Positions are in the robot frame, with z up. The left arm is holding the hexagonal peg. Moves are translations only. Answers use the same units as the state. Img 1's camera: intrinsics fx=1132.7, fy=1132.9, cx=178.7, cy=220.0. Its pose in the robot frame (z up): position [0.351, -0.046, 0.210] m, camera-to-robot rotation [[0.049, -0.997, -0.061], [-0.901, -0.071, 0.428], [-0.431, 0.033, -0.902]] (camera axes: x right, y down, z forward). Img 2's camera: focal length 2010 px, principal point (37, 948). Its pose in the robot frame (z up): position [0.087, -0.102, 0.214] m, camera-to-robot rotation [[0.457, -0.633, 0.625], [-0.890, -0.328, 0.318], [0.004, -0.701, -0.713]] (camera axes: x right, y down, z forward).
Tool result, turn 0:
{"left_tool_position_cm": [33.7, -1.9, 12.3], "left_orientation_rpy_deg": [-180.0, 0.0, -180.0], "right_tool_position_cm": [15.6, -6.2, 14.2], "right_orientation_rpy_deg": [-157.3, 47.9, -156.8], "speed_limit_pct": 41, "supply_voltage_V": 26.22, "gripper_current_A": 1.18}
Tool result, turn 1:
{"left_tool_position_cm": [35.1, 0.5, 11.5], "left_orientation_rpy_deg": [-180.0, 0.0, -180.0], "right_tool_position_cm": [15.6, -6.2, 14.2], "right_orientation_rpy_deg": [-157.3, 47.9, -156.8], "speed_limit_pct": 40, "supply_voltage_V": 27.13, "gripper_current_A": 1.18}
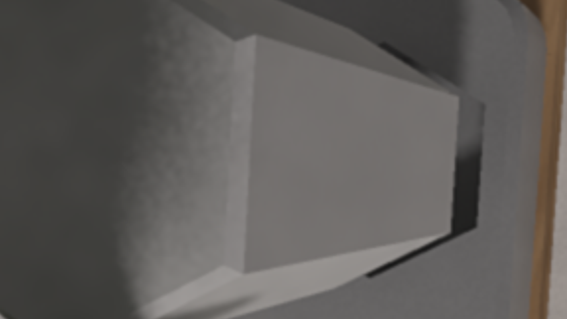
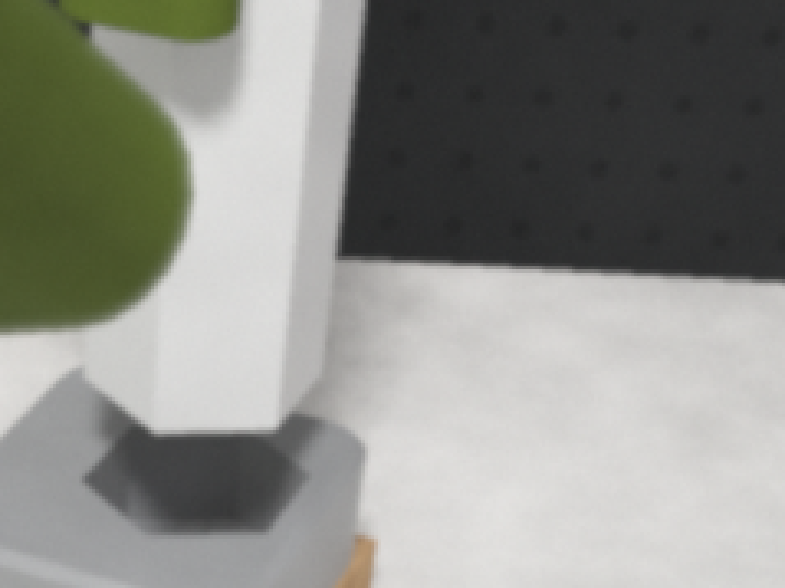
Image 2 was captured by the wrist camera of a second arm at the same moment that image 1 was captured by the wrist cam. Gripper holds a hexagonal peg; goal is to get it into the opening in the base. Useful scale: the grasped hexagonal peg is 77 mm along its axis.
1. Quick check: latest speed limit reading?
40%

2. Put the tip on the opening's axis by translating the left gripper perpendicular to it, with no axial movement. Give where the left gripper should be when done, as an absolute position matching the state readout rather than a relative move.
[35.1, 0.5, 11.5]

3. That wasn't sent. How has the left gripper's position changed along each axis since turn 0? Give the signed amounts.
[1.4, 2.4, -0.8]

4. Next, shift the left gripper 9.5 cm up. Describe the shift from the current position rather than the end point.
[0.0, 0.0, 9.5]
